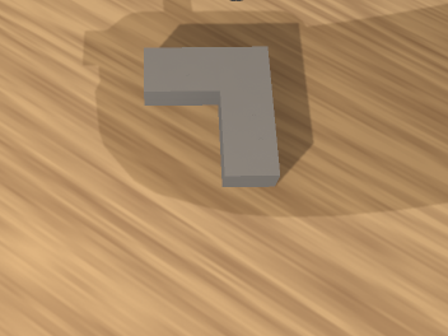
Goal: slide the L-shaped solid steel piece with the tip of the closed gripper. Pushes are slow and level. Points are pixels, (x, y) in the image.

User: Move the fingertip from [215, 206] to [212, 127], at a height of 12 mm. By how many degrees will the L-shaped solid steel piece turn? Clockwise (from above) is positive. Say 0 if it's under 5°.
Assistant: 0
